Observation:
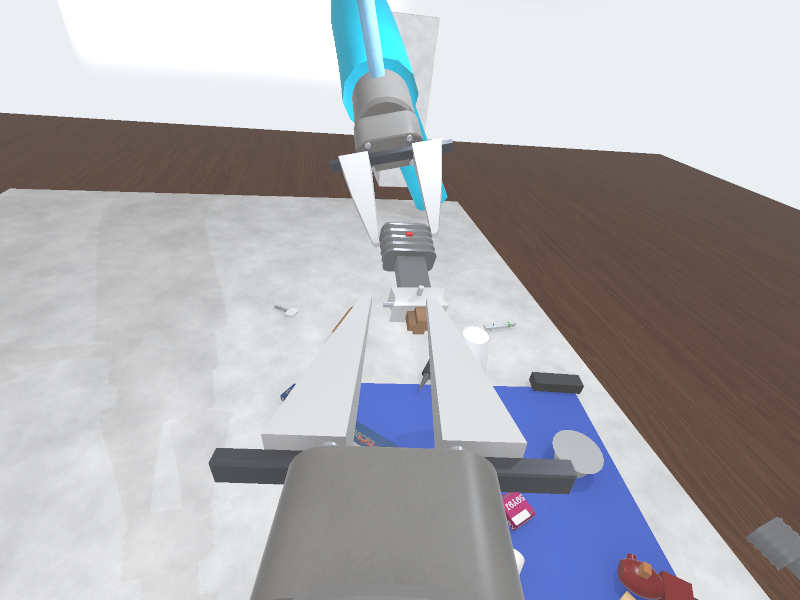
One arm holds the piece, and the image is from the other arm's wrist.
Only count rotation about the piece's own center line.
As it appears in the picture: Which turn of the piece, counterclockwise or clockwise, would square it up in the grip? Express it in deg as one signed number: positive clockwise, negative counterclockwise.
-16
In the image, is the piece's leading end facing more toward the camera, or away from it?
Toward
